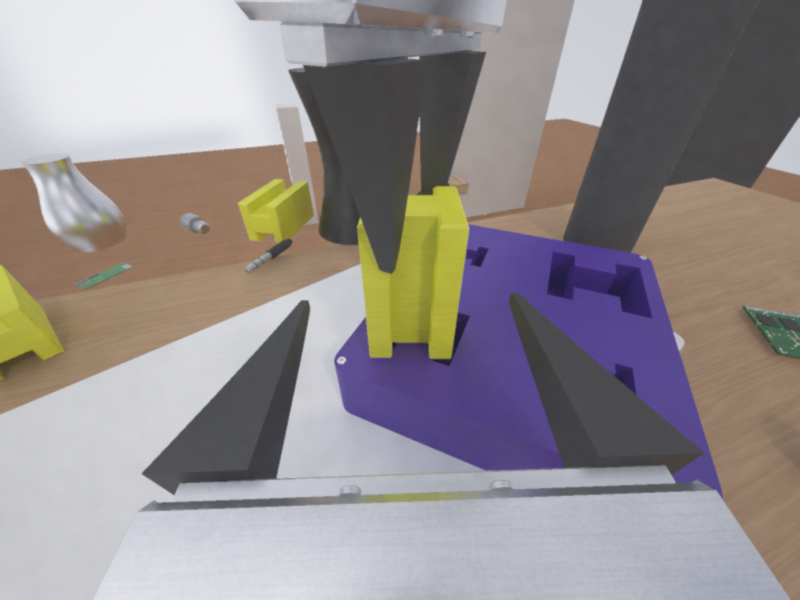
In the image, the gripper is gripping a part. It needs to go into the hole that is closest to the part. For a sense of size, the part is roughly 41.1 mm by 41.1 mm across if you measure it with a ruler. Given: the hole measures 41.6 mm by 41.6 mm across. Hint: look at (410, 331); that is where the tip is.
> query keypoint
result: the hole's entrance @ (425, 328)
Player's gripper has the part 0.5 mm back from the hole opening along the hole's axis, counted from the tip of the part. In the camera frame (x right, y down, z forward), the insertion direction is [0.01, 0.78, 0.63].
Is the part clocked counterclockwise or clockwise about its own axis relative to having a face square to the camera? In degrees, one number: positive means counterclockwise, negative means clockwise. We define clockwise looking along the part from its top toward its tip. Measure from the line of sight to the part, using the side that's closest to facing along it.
+1
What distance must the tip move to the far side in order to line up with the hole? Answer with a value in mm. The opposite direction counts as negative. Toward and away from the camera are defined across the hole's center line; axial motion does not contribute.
+3.3
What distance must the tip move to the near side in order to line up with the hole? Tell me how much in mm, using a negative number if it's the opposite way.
-3.3
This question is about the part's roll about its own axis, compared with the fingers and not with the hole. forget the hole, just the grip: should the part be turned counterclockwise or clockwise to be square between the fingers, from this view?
clockwise
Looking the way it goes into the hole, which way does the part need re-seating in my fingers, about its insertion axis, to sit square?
Clockwise
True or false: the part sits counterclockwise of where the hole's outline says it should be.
True.
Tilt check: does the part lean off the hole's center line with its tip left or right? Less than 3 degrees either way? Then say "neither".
neither
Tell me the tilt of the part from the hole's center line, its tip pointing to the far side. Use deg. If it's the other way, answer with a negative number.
0
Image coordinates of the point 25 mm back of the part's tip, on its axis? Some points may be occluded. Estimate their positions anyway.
(411, 296)
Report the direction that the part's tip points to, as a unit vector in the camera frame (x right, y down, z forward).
[0.01, 0.78, 0.63]
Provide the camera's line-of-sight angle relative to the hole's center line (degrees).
46
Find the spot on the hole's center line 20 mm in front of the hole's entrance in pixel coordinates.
(426, 301)
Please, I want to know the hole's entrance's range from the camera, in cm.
18.3 cm
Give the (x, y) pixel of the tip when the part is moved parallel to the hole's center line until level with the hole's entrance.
(410, 331)
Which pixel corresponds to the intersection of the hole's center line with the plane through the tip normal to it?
(425, 327)
